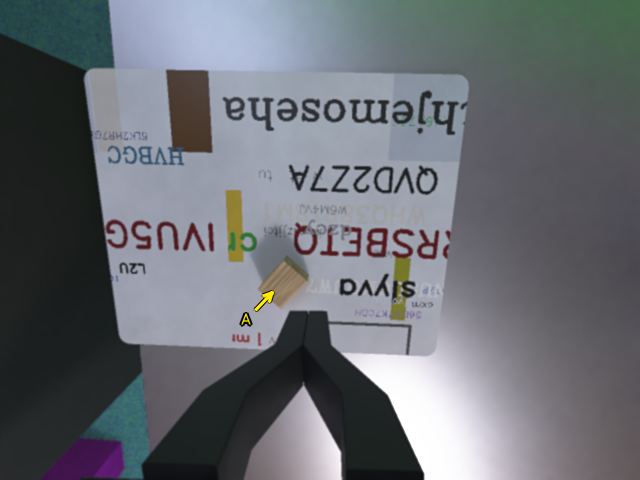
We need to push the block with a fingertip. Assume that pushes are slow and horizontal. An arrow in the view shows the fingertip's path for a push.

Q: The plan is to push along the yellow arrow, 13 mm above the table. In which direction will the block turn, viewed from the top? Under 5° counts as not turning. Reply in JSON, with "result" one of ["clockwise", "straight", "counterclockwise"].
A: {"result": "straight"}

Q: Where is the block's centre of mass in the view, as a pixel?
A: (284, 281)
